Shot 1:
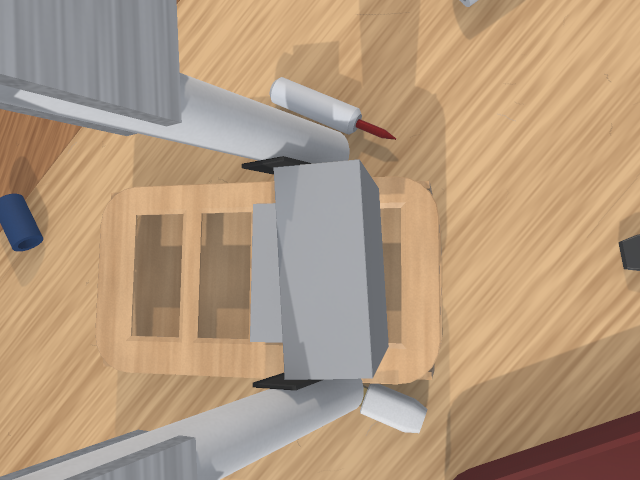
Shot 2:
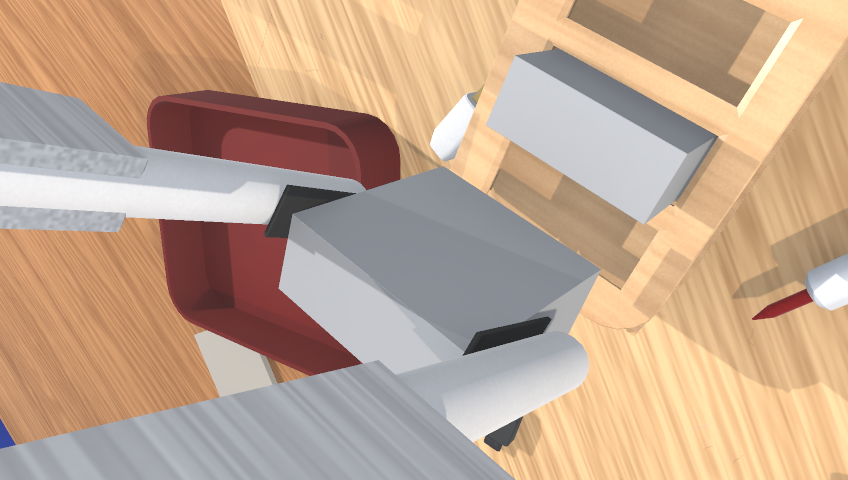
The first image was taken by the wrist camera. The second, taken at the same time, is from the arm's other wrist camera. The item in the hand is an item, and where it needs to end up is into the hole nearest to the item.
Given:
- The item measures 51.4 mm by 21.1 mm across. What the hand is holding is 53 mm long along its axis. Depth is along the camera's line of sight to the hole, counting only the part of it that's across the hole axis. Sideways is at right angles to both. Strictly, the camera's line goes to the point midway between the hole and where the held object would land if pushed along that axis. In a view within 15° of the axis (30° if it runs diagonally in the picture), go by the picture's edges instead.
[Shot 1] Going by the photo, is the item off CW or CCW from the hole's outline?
It's off 3° CCW.
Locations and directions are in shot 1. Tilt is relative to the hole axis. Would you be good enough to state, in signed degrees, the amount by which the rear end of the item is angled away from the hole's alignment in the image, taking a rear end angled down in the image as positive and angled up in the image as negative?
+4°
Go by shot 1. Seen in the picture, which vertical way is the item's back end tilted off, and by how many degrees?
Down, 4°
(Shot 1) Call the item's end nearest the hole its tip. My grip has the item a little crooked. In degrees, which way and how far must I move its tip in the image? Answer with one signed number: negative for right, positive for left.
-2°
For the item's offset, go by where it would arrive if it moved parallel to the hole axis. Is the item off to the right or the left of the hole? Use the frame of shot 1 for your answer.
It's off to the left.
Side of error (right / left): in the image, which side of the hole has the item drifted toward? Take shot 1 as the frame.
Left
